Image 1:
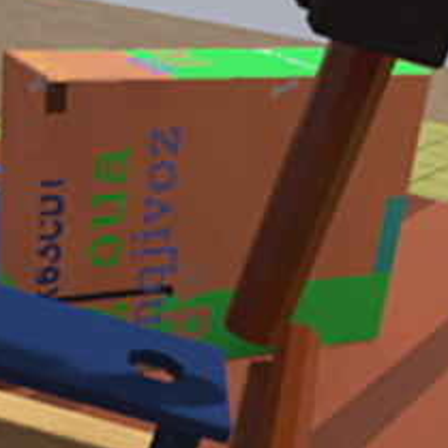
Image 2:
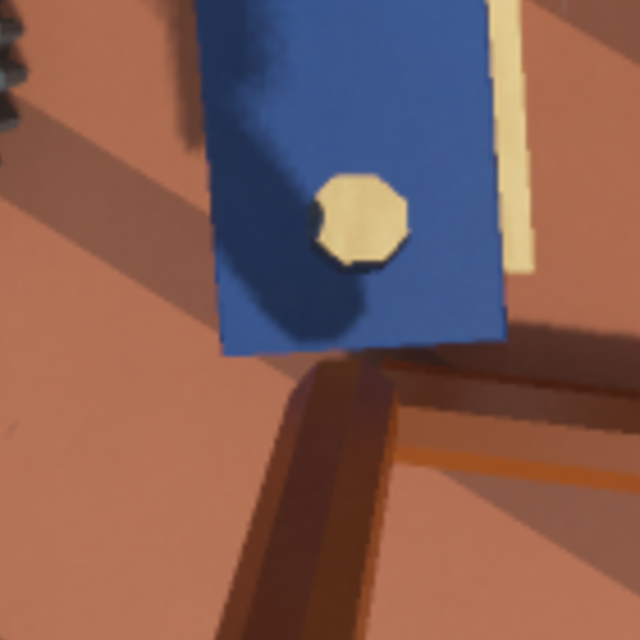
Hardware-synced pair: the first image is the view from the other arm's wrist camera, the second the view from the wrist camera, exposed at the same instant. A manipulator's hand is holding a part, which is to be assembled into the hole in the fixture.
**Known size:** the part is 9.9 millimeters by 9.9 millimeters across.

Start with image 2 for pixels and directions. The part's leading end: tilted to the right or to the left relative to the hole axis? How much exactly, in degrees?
0 degrees
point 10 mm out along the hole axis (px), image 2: (345, 265)
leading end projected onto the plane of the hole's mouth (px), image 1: (229, 388)
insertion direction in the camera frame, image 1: [-0.27, 0.87, 0.41]
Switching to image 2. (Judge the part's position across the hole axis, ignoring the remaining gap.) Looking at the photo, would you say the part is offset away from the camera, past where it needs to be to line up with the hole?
Yes
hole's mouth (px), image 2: (357, 225)
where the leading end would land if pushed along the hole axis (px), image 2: (357, 352)
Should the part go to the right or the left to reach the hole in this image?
The left
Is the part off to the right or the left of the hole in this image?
The right
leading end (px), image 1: (252, 331)
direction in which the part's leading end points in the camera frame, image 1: [-0.27, 0.87, 0.41]
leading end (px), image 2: (344, 409)
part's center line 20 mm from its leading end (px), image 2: (315, 534)
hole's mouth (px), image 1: (156, 364)
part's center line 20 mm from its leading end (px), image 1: (293, 224)
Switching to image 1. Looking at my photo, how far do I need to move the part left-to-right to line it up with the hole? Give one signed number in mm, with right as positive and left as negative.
-13.3 mm
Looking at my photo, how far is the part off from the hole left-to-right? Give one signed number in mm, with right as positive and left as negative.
+13.3 mm
